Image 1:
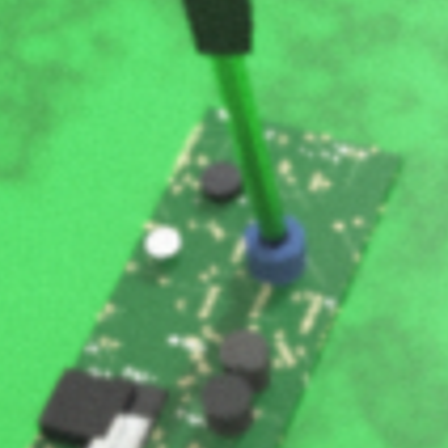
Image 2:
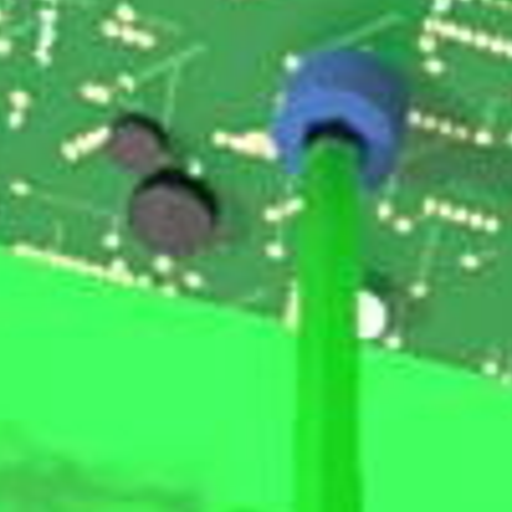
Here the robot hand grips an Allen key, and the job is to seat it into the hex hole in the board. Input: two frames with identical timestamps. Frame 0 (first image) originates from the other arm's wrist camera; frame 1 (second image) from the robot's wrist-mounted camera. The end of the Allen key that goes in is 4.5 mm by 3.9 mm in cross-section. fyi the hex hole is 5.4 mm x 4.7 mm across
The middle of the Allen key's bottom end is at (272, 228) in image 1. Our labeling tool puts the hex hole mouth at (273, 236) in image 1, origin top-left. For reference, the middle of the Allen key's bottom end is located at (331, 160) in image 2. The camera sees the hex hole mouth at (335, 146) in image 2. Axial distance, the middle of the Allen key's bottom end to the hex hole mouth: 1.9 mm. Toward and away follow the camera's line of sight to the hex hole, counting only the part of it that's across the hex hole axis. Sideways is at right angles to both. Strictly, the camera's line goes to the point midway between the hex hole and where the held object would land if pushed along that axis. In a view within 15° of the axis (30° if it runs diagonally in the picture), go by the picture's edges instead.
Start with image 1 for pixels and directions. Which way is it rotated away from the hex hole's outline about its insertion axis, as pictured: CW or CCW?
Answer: CCW
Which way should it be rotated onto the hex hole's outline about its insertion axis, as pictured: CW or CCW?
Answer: CW
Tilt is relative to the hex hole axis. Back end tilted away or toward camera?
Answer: toward
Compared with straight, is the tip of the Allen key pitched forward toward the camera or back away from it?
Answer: The tip is pitched back away from the camera.
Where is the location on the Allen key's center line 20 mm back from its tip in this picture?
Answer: (253, 158)
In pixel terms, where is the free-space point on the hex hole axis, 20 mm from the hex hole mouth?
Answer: (259, 150)
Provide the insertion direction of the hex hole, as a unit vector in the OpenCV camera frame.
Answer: [-0.03, 0.52, 0.86]
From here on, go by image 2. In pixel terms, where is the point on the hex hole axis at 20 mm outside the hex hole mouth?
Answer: (287, 305)
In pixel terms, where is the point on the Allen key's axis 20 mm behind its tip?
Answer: (329, 327)
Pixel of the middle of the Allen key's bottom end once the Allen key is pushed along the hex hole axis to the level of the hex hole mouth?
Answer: (335, 146)
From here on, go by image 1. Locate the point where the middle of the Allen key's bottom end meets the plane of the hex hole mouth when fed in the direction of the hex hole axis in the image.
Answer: (273, 236)
